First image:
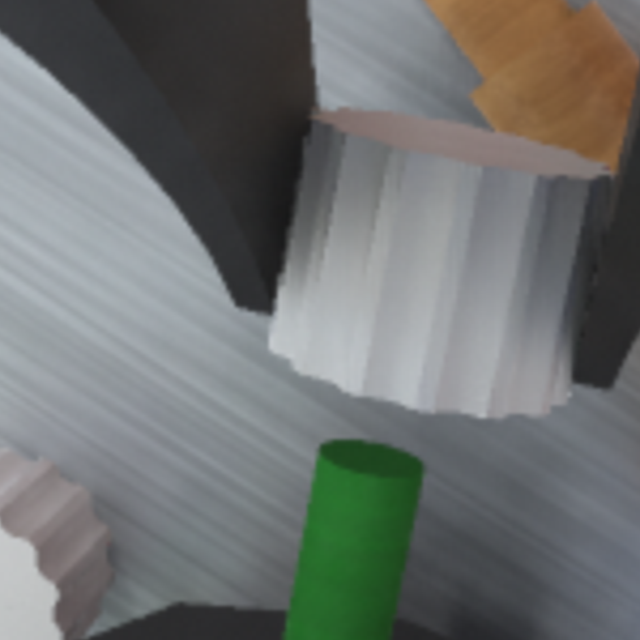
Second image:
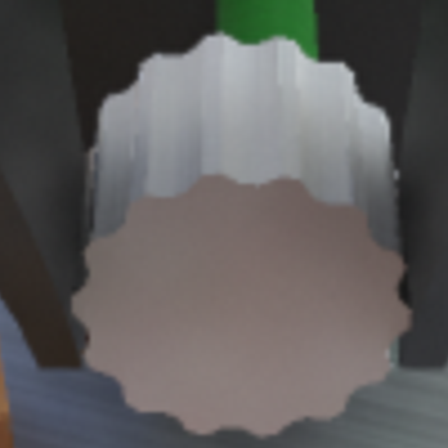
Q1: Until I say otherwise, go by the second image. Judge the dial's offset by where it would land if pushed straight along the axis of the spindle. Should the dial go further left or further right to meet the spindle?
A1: right

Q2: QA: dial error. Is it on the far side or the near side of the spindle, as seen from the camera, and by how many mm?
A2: Near side, 0.7 mm

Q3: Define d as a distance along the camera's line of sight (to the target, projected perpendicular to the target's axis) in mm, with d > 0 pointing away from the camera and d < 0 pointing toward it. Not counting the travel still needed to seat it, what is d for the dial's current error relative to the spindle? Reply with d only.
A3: -0.7
